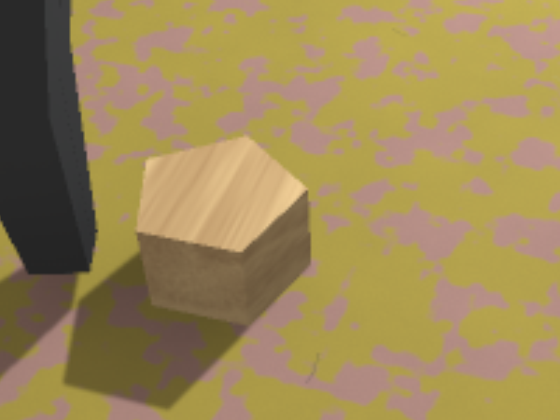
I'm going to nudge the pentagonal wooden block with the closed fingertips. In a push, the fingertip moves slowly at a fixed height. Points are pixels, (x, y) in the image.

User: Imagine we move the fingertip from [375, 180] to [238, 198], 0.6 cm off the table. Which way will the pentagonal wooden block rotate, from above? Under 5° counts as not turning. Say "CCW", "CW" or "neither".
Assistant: CCW

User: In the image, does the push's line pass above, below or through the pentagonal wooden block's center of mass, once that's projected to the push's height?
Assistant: Above it
